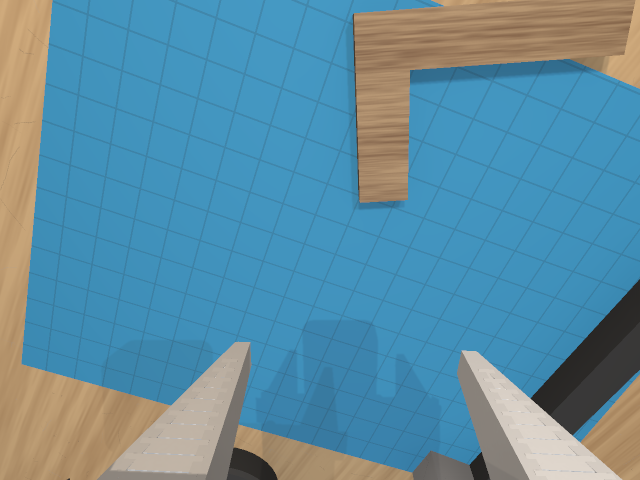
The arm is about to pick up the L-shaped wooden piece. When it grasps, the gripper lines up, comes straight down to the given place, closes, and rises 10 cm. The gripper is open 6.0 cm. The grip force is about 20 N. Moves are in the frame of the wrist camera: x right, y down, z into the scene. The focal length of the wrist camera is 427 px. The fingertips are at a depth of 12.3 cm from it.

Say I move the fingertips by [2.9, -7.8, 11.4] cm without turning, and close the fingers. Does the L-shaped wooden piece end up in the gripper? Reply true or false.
false
